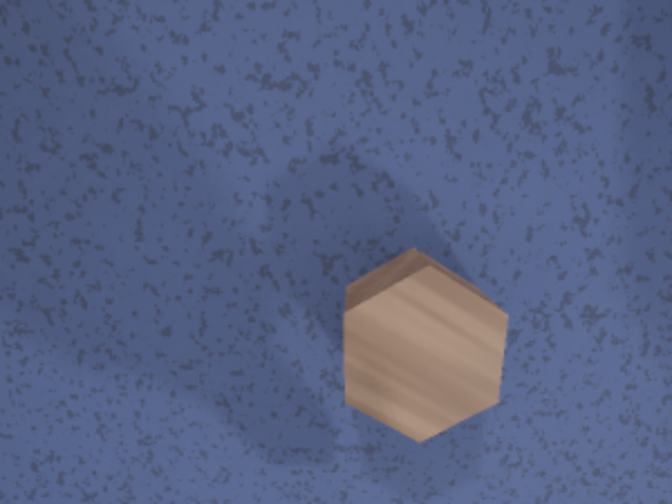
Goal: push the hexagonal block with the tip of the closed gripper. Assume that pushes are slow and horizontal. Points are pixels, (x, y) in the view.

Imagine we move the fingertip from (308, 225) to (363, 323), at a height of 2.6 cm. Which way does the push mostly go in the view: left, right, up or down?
down

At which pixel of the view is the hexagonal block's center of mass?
(416, 339)

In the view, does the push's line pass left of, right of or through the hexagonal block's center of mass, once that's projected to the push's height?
Left of it

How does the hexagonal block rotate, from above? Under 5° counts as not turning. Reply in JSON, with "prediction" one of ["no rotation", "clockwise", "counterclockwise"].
{"prediction": "counterclockwise"}
